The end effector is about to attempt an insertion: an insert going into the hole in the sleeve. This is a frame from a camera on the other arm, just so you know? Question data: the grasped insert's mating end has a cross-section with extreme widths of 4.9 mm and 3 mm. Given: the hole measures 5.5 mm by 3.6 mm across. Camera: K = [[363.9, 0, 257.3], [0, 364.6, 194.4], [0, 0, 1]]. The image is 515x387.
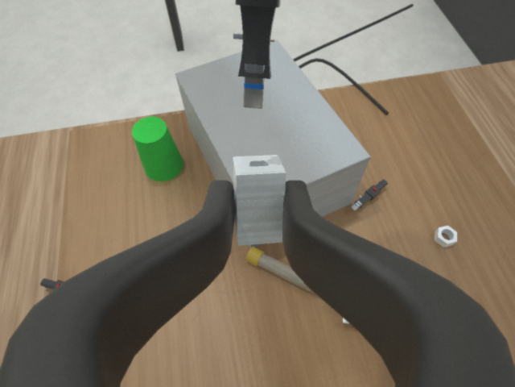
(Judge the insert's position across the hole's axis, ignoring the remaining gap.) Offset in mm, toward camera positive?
2.0 mm
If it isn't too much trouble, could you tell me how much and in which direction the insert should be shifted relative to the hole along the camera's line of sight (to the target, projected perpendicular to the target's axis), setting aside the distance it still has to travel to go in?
2.0 mm away from the camera
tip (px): (253, 106)
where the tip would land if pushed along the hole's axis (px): (253, 166)
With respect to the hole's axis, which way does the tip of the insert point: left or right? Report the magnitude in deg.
2.6° left
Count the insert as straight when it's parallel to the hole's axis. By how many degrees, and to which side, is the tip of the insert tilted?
2.6° to the left
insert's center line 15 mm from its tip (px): (256, 43)
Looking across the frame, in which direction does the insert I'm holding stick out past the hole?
To the left.
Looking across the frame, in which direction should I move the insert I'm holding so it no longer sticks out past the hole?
To the right.
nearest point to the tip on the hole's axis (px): (259, 104)
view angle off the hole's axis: 64.9°
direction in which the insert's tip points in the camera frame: [-0.05, 0.86, 0.50]
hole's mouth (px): (258, 163)
